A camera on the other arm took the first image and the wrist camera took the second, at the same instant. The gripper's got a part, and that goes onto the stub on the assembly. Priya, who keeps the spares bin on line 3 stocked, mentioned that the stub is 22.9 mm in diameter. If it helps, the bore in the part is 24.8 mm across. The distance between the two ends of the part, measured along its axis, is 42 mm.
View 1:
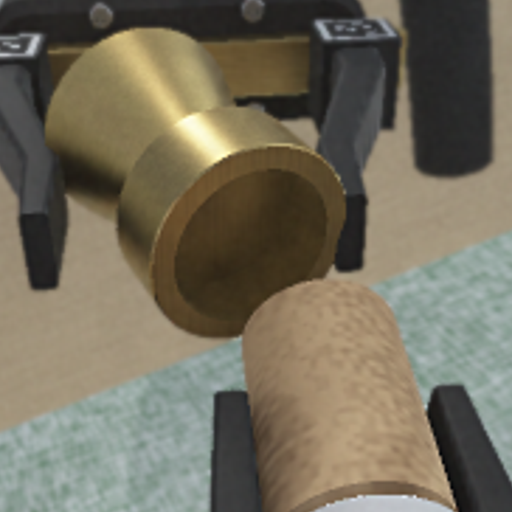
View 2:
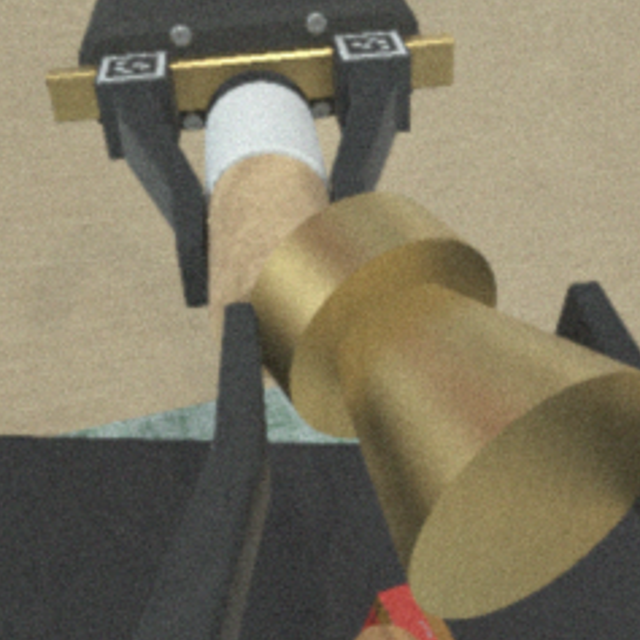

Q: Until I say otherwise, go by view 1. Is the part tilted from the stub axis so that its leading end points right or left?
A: right
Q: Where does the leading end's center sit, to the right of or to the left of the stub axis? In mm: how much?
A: left, 6.9 mm
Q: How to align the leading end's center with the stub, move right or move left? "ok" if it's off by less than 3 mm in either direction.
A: right
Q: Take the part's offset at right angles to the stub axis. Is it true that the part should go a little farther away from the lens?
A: Yes
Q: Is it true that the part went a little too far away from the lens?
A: No
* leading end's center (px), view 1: (253, 248)
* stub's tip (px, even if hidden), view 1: (317, 333)
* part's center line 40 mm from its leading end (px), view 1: (146, 134)
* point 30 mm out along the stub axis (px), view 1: (292, 218)
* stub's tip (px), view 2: (284, 330)
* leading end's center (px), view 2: (348, 291)
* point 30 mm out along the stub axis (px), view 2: (302, 477)
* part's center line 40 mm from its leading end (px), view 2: (533, 488)
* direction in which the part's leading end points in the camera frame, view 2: [-0.46, -0.52, 0.72]
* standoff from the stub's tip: 6.3 mm
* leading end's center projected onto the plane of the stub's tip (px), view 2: (343, 266)
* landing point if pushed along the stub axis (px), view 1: (257, 275)
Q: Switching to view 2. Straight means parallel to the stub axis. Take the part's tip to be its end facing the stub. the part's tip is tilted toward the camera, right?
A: yes
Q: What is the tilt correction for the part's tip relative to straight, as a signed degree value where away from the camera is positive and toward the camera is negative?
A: +5°
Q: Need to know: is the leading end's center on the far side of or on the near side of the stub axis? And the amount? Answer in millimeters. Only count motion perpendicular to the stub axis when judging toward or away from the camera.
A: near side, 10.0 mm
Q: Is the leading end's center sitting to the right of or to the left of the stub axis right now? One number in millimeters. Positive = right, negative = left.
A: 10.4
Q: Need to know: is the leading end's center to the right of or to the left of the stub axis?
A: right
